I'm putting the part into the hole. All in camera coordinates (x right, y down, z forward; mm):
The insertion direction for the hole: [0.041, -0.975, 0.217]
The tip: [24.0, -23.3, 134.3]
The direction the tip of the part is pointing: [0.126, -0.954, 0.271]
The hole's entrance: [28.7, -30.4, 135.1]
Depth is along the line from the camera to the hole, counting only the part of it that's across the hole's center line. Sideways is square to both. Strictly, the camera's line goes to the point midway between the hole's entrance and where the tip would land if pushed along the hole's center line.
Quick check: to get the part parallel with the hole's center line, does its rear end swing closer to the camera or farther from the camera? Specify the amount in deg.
farther, 4.1°
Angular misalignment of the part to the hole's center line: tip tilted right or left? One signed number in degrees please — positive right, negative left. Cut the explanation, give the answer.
4.2
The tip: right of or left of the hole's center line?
left
